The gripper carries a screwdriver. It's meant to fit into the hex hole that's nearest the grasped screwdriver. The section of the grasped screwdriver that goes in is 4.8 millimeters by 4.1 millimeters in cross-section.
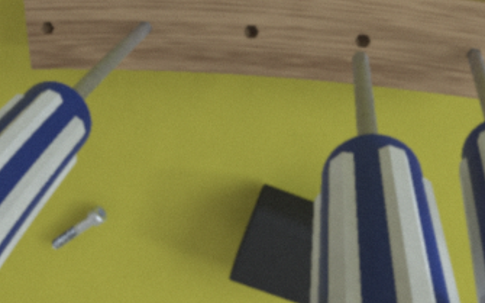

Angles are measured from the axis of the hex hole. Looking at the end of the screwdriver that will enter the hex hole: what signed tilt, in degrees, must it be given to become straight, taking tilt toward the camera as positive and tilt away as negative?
2°
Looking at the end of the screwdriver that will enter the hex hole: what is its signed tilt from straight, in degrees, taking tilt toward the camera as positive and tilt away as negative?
-2°
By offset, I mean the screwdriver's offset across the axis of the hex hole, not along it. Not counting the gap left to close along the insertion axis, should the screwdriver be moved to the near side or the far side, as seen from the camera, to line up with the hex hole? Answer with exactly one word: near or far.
far
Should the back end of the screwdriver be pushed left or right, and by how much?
Left, 4°
